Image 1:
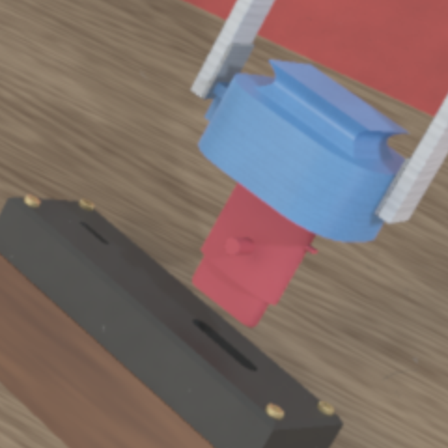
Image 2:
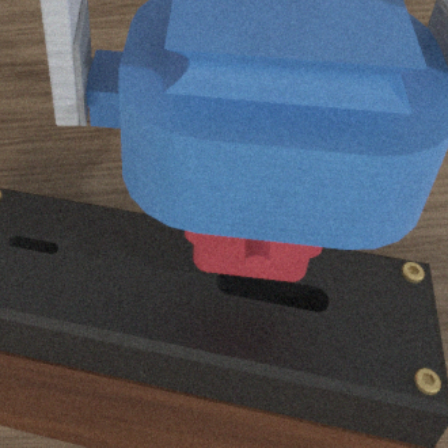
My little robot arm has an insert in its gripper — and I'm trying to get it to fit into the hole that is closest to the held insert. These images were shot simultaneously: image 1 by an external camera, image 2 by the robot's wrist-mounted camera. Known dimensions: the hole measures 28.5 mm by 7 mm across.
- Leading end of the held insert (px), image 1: (222, 304)
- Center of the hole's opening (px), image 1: (224, 344)
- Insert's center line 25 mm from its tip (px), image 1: (260, 237)
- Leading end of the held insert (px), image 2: (248, 266)
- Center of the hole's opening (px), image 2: (272, 290)
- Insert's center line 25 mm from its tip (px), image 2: (258, 201)
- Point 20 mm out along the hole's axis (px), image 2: (281, 243)
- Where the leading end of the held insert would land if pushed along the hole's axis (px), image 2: (244, 291)
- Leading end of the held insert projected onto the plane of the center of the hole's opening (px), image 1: (207, 332)
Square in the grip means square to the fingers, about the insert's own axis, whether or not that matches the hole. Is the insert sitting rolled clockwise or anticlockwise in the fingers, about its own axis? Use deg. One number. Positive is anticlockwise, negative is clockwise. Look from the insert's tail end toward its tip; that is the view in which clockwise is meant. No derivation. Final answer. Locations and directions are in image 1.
-7
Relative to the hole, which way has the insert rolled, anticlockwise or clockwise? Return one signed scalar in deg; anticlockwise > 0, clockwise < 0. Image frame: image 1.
5
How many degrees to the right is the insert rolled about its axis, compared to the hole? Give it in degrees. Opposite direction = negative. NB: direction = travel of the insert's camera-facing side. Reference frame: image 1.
5
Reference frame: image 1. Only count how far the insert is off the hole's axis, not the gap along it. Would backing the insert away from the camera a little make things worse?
Yes
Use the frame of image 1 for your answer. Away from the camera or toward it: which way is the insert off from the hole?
away
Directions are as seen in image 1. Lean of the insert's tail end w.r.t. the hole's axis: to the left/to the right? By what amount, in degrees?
0°
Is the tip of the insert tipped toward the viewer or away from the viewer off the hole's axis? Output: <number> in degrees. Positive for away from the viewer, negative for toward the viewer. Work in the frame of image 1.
0
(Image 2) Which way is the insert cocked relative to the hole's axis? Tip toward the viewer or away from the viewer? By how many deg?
0°
